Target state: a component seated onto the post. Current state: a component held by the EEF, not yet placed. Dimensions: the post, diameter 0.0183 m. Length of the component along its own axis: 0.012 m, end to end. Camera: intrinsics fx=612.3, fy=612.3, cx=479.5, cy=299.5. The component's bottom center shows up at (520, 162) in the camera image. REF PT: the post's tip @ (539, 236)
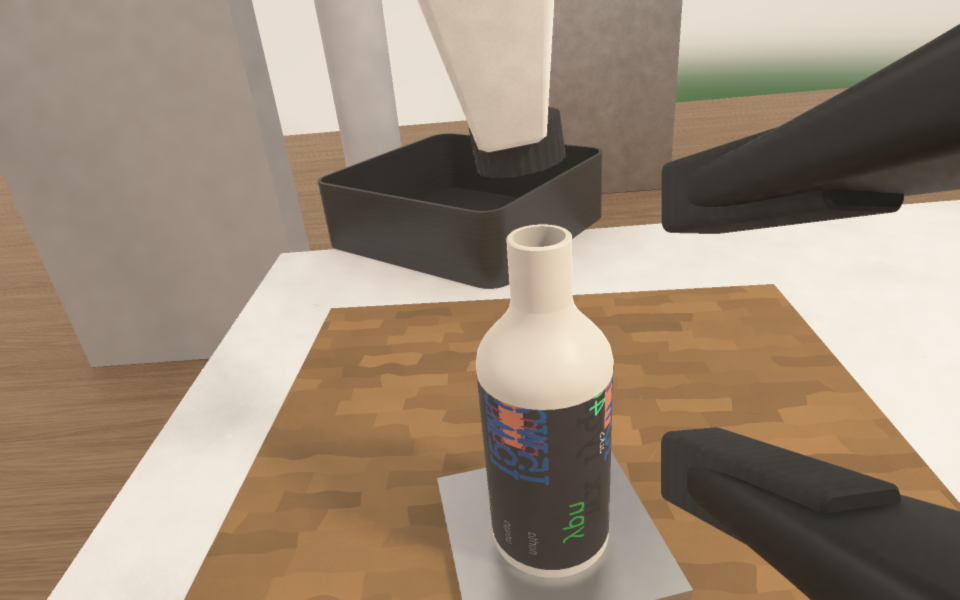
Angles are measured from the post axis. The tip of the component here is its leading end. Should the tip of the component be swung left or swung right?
It should be swung left.

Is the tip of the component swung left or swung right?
It's swung right.

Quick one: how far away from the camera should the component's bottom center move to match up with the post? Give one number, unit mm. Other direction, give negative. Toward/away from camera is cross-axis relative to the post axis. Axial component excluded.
-13

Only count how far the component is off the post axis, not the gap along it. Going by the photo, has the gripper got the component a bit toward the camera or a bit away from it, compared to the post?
A bit away from the camera, 13 mm.

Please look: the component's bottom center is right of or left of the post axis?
Left

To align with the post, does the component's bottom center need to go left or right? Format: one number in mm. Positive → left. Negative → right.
-4
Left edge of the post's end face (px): (506, 238)
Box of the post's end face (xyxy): [506, 224, 571, 249]
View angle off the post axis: 67°
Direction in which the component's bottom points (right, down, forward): [0.19, 0.87, 0.46]
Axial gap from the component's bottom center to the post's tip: 18 mm
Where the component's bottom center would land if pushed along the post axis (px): (523, 220)
